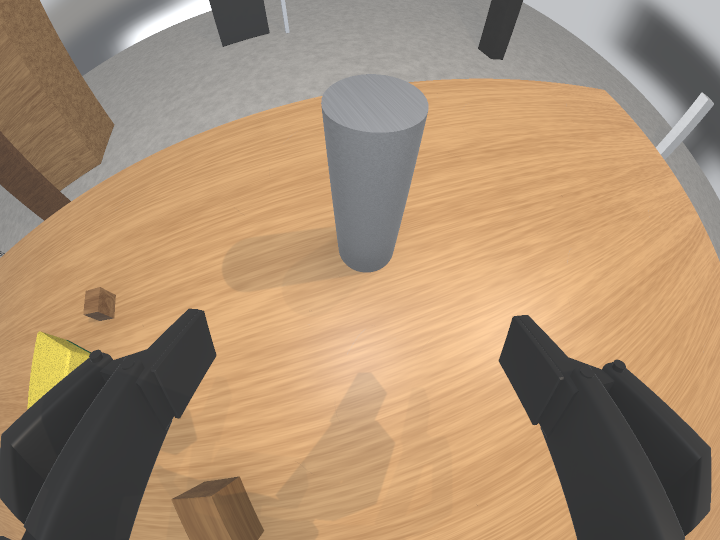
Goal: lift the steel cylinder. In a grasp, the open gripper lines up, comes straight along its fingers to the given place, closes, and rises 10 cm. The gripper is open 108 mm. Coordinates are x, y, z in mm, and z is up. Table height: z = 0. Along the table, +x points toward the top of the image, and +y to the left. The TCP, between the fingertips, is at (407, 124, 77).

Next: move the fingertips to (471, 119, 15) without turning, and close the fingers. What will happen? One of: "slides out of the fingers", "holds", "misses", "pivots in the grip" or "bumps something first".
holds

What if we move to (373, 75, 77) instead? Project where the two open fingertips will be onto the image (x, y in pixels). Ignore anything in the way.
(342, 440) and (601, 405)

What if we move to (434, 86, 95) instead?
(306, 243) and (591, 254)

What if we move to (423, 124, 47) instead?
(244, 312) and (472, 316)

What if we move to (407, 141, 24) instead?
(227, 348) and (428, 356)

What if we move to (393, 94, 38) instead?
(306, 380) and (522, 373)

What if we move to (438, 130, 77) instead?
(210, 256) and (480, 261)
